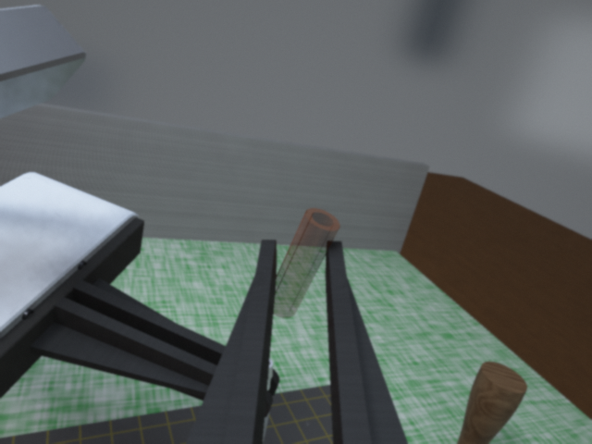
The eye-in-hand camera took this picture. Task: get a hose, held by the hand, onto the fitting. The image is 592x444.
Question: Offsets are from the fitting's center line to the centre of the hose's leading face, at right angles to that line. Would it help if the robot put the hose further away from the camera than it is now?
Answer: Yes

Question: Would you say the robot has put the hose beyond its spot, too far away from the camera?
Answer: No

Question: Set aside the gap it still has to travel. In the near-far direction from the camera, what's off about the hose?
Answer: It's too near the camera.

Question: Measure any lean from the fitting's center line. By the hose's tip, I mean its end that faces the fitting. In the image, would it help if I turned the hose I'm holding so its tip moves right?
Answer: Yes

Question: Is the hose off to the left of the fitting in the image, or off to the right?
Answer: It's off to the right.

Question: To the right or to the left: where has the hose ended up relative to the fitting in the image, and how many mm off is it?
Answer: To the right, 1.3 mm

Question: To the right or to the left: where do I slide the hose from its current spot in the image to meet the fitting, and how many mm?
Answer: To the left, 1.3 mm
